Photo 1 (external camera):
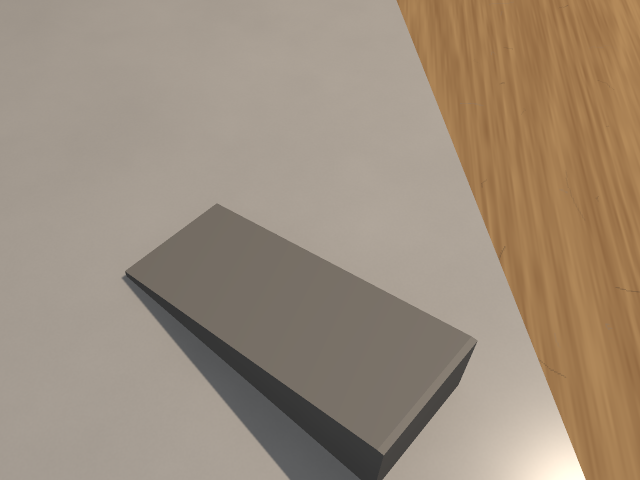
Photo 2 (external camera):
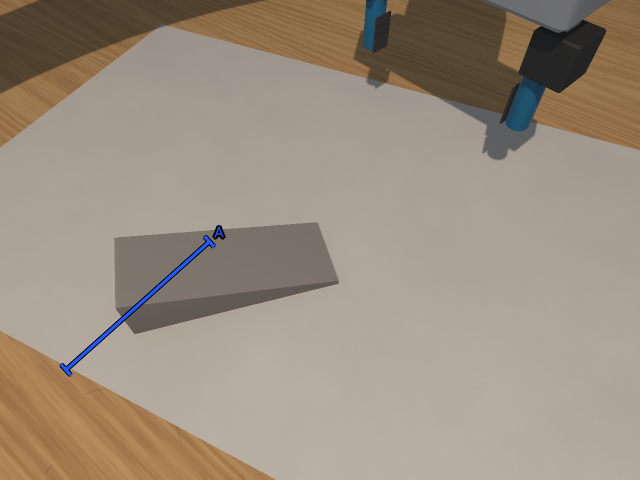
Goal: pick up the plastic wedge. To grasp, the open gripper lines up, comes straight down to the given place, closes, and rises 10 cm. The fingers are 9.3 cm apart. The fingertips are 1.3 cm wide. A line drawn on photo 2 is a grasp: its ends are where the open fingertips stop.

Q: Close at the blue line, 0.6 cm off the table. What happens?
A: A finger hits the plastic wedge on the way in.

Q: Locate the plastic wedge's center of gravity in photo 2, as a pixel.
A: (203, 272)
